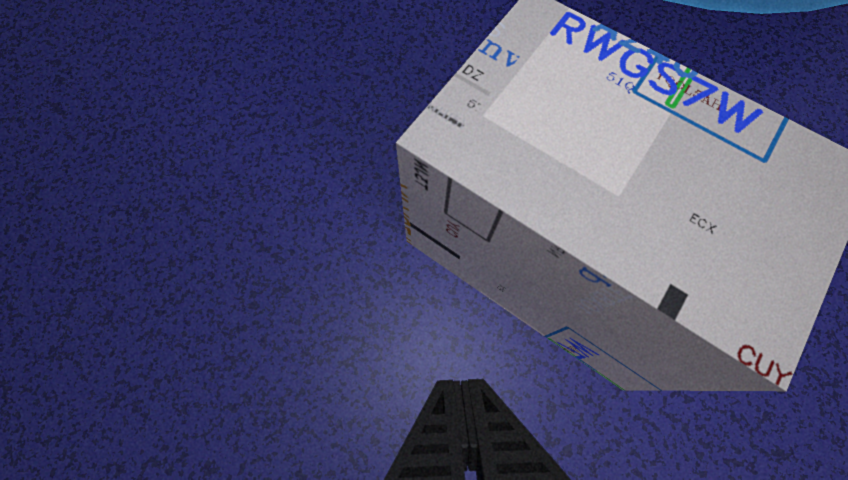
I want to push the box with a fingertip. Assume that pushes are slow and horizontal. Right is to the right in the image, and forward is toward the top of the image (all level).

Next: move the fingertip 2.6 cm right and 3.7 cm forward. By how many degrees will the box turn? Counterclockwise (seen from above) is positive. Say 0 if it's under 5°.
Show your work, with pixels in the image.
The push goes from (460, 392) to (545, 260).
In the image, it goes mostly up.
The center of mass is at (581, 212). Projected to the push's height, it's at (566, 229).
The push's line passes through the center of mass.
Pushing up, through the center of mass, slides it with almost no turn.
Answer: 0

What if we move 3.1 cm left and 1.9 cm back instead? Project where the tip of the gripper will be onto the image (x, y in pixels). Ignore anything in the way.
(339, 472)

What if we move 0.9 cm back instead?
(461, 431)
